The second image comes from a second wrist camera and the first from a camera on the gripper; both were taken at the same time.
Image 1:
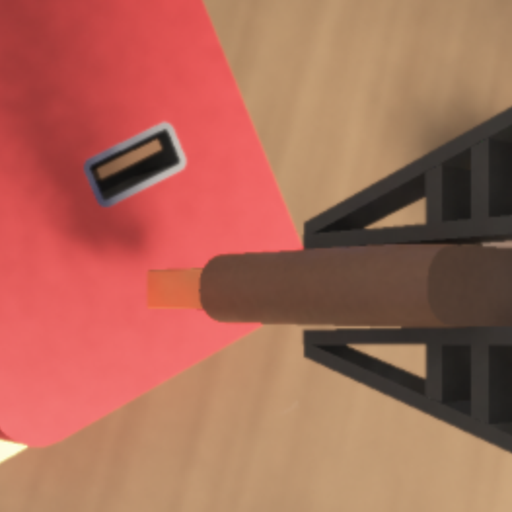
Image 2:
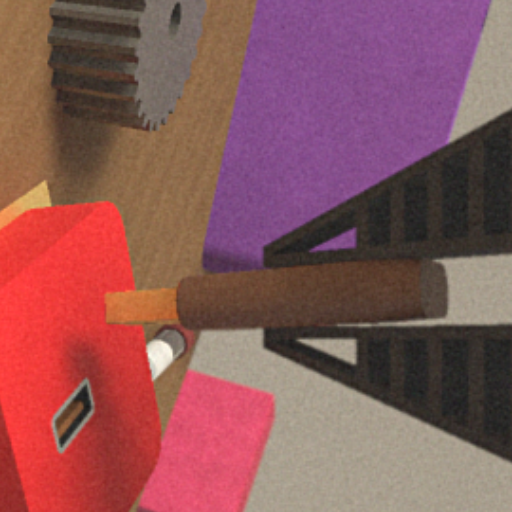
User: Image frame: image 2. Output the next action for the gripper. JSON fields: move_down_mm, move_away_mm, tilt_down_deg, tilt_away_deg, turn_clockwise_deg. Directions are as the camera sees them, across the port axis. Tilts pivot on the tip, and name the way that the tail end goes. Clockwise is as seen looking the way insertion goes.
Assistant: {"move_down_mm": 16.2, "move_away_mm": 2.2, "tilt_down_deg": 2, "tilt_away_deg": 6, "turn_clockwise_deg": -26}
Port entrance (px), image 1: [135, 164]
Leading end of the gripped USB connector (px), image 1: [187, 290]
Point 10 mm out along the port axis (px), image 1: [177, 151]
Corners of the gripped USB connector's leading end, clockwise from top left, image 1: [145, 269], [227, 272], [226, 309], [145, 308]
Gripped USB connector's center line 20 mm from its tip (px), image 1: [307, 288]
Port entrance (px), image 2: [73, 414]
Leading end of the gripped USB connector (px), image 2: [125, 309]
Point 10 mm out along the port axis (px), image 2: [133, 417]
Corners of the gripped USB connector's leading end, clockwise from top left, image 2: [103, 293], [143, 296], [144, 325], [104, 324]
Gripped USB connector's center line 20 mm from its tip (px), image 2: [255, 301]
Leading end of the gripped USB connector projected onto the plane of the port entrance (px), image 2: [68, 311]
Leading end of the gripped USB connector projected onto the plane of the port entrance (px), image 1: [147, 293]
